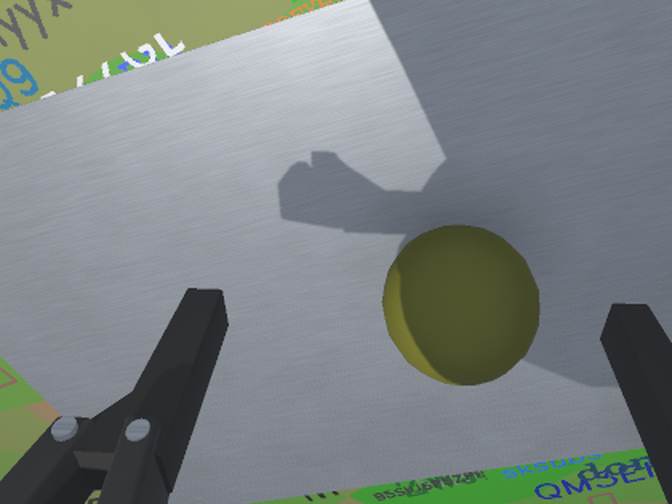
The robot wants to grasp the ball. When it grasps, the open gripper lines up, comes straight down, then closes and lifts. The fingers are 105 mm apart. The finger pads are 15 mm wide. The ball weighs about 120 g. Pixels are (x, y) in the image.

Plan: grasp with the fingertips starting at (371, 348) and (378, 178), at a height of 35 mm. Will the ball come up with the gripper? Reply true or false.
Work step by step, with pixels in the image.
Way in: clear.
The fingers overlap it by 15 mm from their tips.
They only catch its edge, so the first finger pushes it aside.
Answer: false
